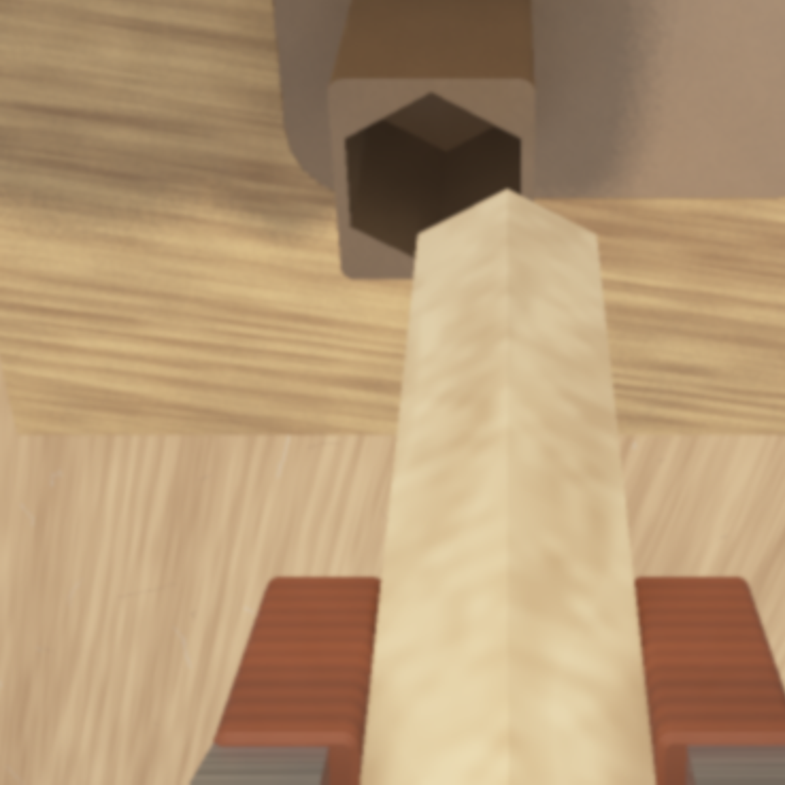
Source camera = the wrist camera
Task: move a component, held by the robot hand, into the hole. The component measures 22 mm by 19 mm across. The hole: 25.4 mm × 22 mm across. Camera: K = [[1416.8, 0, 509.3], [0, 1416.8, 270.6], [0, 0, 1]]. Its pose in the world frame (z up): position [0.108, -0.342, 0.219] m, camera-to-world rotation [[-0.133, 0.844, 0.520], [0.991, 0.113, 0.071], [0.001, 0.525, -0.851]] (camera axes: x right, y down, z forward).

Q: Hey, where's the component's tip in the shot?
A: [507, 278]

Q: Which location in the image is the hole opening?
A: [434, 183]

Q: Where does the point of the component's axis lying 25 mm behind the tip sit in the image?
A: [507, 419]

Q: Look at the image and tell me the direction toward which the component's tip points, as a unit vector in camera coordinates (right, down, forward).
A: [0.00, -0.52, 0.85]

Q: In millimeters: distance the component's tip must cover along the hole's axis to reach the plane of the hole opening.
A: 28.2 mm

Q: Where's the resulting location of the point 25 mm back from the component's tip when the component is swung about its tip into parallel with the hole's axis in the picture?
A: [507, 419]

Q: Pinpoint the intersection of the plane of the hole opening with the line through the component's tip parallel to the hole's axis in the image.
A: [507, 159]

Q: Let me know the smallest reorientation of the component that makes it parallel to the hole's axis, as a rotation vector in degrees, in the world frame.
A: [0, 0, 0]

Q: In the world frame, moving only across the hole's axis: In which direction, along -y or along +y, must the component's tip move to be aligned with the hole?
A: -y

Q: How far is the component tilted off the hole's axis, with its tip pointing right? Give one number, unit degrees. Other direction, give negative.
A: 0.0

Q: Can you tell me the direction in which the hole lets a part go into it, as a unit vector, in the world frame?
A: [0.00, 0.00, -1.00]

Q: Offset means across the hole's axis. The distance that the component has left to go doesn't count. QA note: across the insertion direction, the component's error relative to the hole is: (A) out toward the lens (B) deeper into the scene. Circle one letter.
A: A

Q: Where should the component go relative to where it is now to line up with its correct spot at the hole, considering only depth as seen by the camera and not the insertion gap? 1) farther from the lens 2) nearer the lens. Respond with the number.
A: 1

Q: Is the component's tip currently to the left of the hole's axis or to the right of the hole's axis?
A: right

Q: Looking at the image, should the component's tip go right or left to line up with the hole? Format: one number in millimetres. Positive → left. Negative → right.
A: 9.1
